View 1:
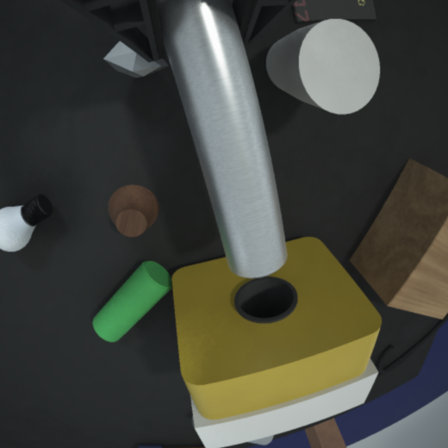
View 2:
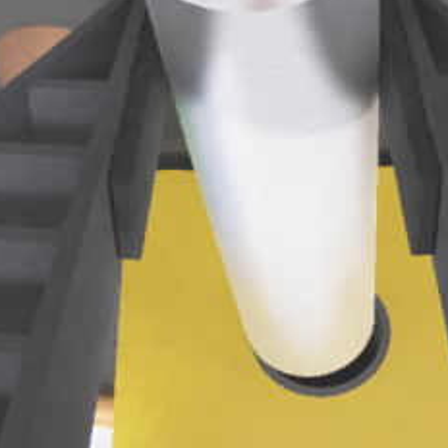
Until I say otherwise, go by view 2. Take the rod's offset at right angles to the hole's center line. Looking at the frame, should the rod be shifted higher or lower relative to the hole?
Higher

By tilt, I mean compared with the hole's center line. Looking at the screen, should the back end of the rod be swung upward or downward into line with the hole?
downward

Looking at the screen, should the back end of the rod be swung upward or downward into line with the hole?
downward

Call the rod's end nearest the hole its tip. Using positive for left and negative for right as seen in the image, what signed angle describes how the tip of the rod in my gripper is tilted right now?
-4°

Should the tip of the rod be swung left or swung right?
It should be swung left.

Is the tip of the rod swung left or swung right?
It's swung right.

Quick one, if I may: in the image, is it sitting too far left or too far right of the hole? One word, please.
left

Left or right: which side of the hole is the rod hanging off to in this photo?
left

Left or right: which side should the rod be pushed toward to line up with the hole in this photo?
right
